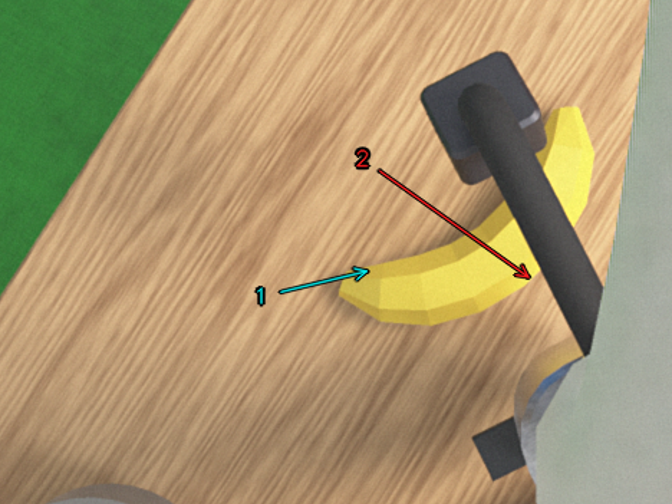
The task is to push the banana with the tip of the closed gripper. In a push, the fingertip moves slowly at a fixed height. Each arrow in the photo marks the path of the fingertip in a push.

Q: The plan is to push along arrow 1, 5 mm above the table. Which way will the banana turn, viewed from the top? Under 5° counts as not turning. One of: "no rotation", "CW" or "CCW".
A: no rotation
